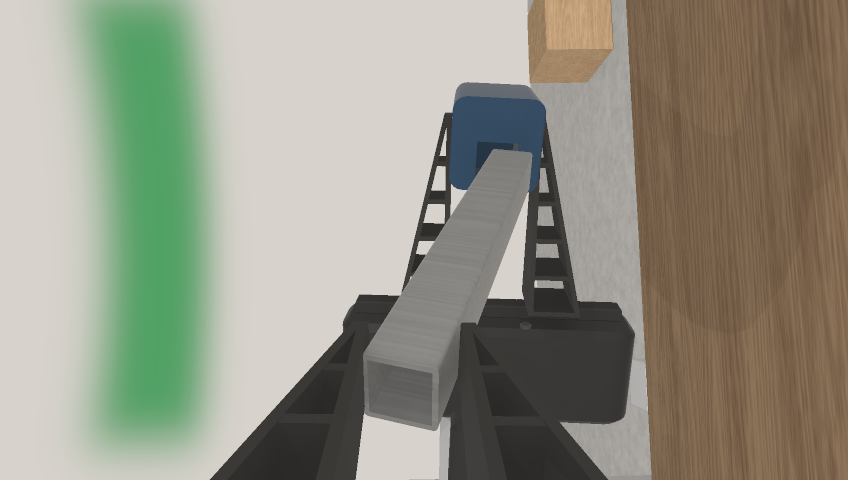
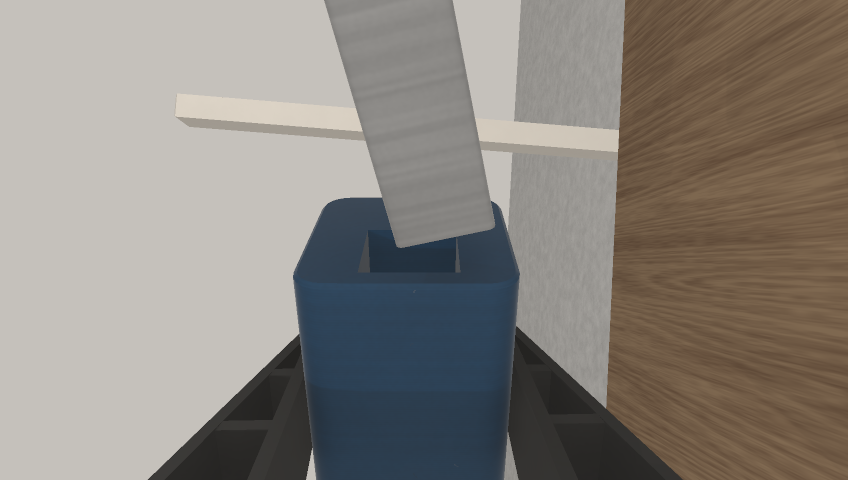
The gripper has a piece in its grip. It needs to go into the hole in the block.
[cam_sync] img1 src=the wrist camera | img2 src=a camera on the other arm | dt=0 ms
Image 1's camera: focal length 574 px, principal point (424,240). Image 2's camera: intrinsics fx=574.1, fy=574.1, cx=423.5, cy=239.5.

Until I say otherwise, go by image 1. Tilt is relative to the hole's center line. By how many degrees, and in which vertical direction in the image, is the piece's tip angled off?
5° up
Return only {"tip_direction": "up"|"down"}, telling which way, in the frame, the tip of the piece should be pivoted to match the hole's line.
{"tip_direction": "down"}
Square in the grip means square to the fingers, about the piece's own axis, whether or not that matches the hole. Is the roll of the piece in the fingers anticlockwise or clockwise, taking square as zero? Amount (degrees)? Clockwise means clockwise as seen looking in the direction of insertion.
Anticlockwise, 1°
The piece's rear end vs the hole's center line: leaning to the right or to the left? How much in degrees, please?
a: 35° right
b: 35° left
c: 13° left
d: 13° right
c
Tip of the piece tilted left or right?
Right
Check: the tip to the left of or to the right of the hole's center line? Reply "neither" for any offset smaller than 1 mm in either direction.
Right
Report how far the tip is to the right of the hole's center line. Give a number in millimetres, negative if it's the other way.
5.2
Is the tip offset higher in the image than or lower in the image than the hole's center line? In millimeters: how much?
Lower, 1.0 mm
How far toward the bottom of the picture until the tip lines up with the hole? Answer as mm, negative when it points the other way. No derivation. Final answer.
-1.0
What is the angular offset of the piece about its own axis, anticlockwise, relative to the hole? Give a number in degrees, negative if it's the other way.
1
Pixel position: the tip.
(510,169)
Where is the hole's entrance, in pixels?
(496,162)
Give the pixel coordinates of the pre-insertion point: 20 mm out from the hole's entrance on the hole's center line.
(498,176)
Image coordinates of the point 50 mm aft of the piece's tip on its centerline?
(483,224)
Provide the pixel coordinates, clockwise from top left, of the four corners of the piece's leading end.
(492,148), (532,152), (529,190), (490,186)
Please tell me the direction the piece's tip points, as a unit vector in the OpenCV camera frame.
[0.29, -0.43, 0.85]
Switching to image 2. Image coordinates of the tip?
(443,215)
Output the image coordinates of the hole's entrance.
(410,249)
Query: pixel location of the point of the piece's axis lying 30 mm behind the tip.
(396,19)
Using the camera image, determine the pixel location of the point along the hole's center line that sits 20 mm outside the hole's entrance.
(408,129)
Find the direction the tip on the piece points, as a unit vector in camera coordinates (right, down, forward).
[0.22, 0.84, 0.49]
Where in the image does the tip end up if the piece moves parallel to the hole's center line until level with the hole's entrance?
(442,251)
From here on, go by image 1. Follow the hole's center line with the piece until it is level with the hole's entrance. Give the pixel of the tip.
(509,165)
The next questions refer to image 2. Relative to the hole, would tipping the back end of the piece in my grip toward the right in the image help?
Yes
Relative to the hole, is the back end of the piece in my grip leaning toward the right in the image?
No
